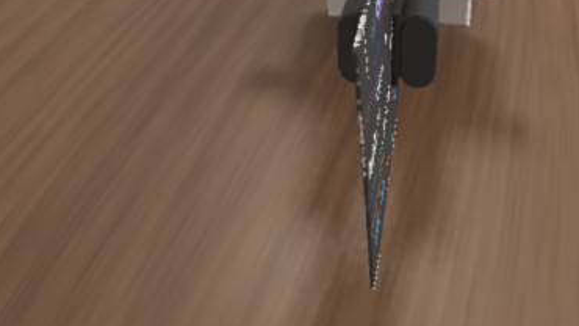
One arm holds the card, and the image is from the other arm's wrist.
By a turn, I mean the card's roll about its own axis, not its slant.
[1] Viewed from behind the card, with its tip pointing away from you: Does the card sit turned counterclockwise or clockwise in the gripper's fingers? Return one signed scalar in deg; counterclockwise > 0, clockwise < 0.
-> -4
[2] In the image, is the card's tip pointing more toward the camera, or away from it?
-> toward
